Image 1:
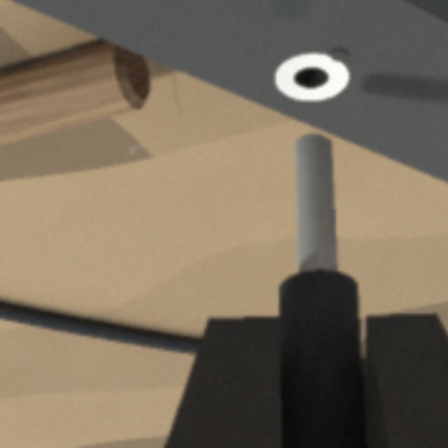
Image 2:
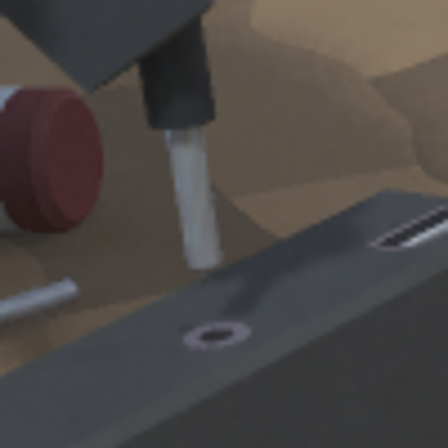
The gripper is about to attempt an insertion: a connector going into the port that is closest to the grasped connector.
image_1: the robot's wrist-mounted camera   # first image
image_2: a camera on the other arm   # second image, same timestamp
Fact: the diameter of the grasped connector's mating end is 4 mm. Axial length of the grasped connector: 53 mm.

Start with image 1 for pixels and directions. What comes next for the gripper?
It's lined up and straight, so slide it straight in.
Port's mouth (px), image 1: (311,77)
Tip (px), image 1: (313,140)
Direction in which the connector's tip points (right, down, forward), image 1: [-0.01, -0.79, 0.61]
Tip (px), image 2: (205,267)
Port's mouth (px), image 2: (217,335)
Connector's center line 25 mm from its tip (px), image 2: (172,61)
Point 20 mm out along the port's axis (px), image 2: (191,175)
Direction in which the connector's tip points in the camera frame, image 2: [0.09, 0.92, 0.38]
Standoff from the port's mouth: 9 mm
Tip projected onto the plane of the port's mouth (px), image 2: (216,335)
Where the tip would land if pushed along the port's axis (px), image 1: (311,77)
